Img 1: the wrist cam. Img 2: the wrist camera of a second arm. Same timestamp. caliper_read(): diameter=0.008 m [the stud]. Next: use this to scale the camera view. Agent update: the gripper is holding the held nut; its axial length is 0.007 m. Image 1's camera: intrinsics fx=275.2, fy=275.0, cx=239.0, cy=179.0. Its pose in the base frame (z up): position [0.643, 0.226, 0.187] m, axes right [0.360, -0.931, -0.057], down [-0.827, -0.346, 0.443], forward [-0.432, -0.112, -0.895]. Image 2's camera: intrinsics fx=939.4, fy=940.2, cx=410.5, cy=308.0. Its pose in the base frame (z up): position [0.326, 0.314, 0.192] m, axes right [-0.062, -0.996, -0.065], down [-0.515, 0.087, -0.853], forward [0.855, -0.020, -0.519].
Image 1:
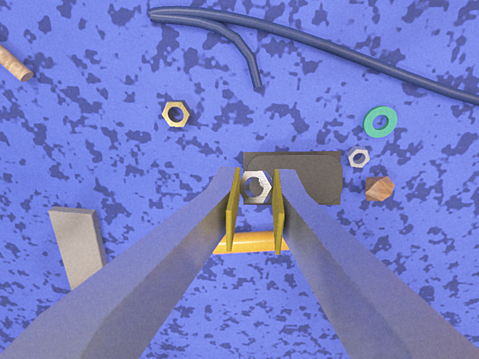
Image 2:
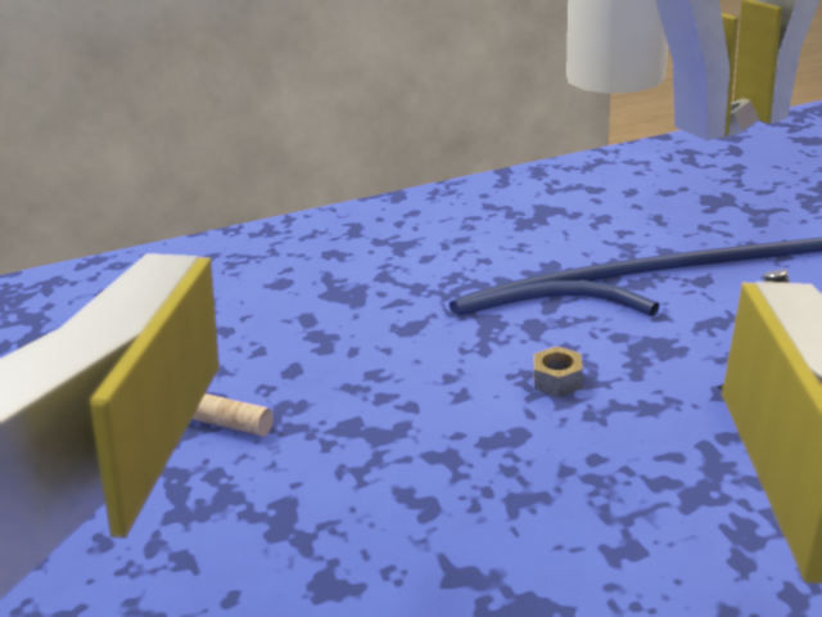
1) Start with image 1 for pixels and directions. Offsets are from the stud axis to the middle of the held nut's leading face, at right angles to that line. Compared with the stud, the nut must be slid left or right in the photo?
Right

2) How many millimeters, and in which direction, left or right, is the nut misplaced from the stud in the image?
4.5 mm, left

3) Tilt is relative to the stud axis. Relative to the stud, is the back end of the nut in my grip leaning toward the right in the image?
No

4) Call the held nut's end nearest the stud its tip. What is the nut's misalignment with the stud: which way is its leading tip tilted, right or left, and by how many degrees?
Right, 17.3 degrees

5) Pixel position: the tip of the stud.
(265, 181)

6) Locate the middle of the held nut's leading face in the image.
(258, 186)

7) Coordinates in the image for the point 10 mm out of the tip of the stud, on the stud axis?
(266, 182)

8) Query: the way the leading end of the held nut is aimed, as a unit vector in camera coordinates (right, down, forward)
[0.36, -0.02, 0.93]

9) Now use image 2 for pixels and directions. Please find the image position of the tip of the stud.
(775, 272)

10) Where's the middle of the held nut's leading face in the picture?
(736, 129)

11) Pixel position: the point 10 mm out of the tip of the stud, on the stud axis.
(769, 241)

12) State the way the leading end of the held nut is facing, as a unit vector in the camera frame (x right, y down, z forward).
[0.50, 0.83, 0.24]

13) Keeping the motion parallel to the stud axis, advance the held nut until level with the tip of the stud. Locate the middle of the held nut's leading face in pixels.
(763, 276)

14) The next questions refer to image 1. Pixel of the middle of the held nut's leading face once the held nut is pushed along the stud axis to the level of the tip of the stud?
(258, 180)
